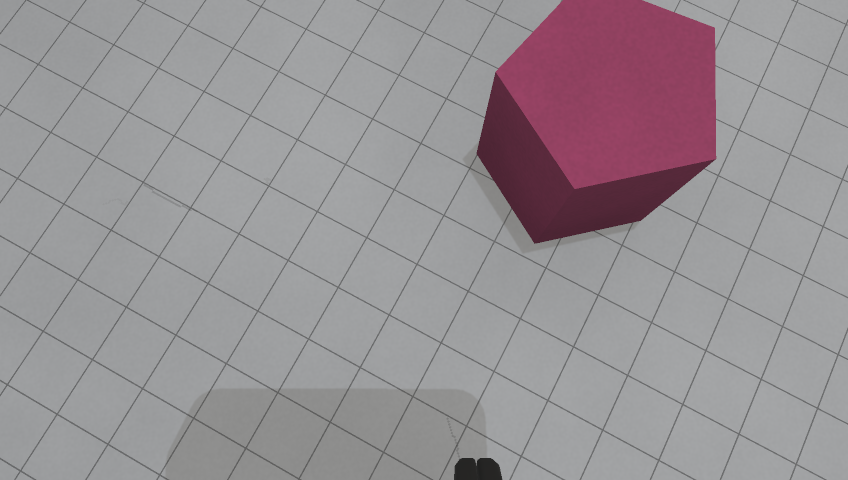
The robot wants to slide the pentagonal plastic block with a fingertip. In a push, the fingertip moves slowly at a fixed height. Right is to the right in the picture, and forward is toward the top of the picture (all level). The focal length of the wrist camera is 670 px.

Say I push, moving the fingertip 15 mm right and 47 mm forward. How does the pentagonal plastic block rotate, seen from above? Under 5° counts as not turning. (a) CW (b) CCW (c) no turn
c
